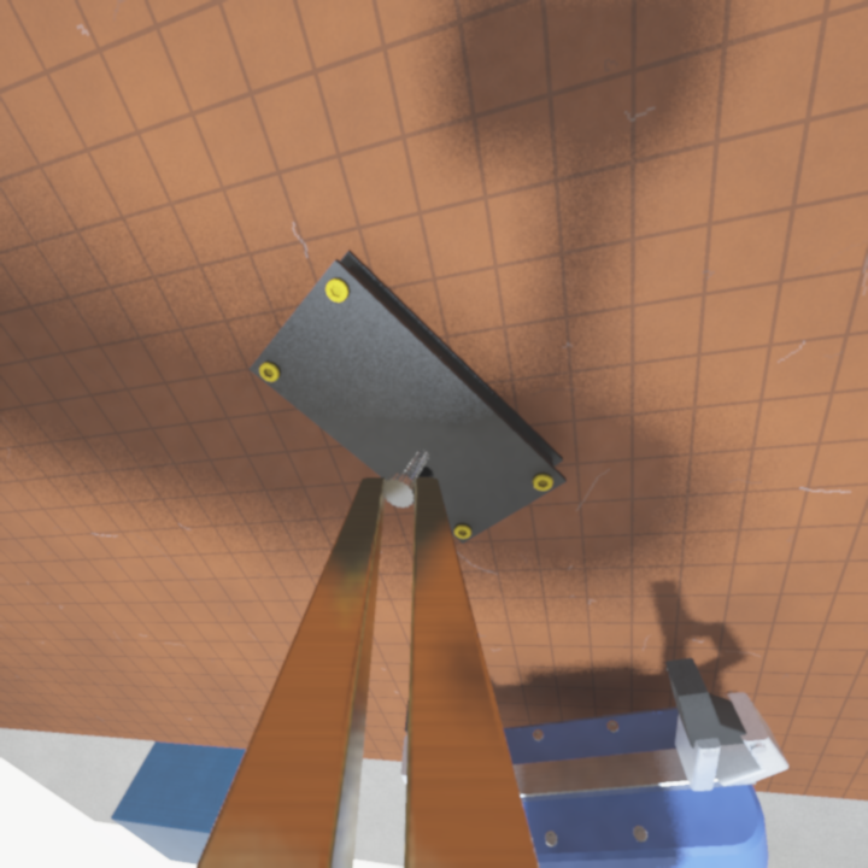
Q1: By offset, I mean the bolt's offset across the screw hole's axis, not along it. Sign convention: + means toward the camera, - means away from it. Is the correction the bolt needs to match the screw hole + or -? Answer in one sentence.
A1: The correction is -.

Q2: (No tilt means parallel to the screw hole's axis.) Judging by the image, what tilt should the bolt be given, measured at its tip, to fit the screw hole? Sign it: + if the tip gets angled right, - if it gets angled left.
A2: -12°
